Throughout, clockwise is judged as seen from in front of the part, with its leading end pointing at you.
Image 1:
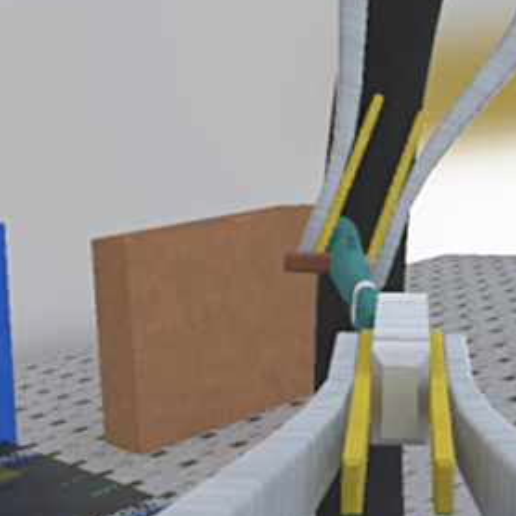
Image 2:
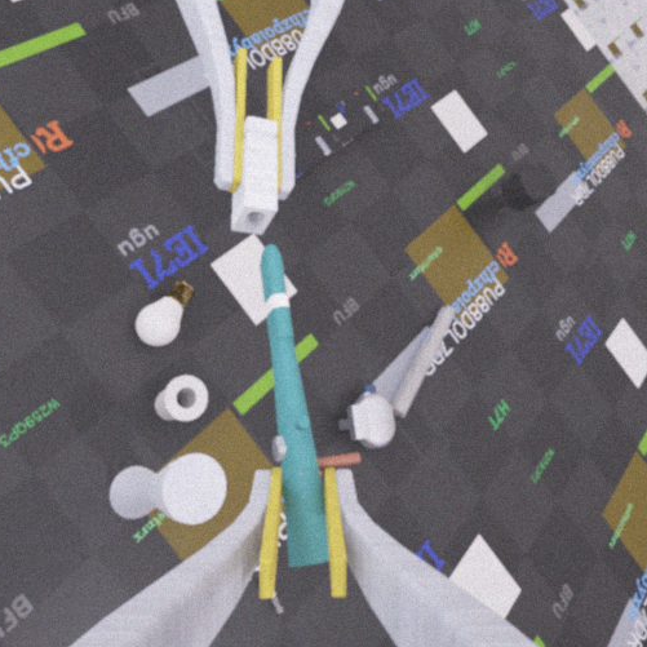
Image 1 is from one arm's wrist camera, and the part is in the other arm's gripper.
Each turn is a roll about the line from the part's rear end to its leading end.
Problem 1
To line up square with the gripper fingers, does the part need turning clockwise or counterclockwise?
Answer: clockwise
